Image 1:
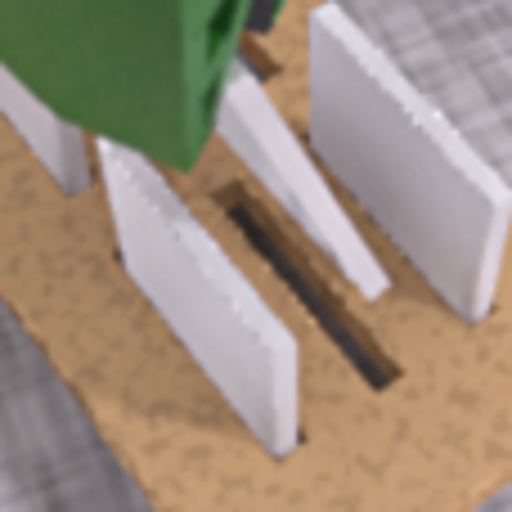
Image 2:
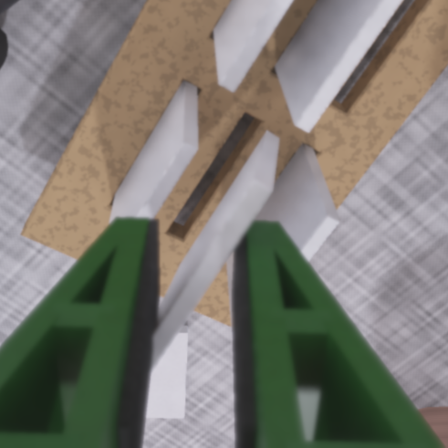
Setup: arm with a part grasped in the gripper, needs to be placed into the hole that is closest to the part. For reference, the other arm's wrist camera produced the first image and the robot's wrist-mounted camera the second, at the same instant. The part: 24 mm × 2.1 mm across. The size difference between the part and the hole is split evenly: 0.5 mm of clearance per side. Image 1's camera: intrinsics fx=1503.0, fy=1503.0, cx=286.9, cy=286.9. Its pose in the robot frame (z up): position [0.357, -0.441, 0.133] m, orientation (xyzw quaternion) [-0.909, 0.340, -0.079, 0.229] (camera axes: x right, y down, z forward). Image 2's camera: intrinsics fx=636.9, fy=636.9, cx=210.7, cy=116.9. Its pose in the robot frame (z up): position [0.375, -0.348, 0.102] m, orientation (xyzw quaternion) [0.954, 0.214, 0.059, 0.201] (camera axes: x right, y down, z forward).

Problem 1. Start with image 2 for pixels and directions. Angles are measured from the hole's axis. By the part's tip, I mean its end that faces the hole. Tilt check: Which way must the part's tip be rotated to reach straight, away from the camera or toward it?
The tip must be rotated 18° toward the camera.

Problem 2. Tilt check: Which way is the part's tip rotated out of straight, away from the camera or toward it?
The tip is rotated 18° away from the camera.

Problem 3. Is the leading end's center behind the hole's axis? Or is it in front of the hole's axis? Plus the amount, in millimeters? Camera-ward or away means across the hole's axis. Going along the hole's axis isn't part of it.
1 mm in front

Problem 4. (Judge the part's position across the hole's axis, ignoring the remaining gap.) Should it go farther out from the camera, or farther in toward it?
Farther out from the camera, 1 mm.

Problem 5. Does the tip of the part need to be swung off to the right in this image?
No.

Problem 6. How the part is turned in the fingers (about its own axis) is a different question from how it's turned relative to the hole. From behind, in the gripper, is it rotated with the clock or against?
with

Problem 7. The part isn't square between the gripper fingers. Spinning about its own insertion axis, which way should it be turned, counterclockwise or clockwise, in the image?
counterclockwise

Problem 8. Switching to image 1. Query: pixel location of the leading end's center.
(299, 204)

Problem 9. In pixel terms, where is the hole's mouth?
(304, 280)

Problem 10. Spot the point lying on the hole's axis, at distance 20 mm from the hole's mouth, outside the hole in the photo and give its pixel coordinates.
(303, 160)

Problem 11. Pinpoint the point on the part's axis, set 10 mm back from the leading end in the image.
(258, 146)

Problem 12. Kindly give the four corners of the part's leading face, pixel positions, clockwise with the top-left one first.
(217, 131), (234, 116), (390, 285), (370, 301)

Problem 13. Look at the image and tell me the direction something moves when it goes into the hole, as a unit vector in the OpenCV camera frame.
[0.01, 0.47, 0.88]

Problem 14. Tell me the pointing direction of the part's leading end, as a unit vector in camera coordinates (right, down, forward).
[0.34, 0.42, 0.84]

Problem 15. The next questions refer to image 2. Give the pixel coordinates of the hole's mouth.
(212, 179)

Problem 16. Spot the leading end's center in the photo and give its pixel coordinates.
(229, 202)

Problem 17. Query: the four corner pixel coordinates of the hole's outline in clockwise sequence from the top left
(244, 112), (262, 122), (183, 240), (166, 232)

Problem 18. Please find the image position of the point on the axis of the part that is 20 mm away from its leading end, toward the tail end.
(212, 246)

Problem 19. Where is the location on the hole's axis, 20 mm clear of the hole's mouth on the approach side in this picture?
(216, 255)

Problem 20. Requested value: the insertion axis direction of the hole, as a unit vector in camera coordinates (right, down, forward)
[-0.03, -0.41, 0.91]

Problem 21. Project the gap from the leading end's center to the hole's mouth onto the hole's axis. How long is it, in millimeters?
9 mm

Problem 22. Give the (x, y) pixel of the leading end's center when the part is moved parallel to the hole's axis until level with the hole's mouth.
(226, 171)

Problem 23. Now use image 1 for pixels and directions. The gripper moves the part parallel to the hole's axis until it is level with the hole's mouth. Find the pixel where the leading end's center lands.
(300, 255)
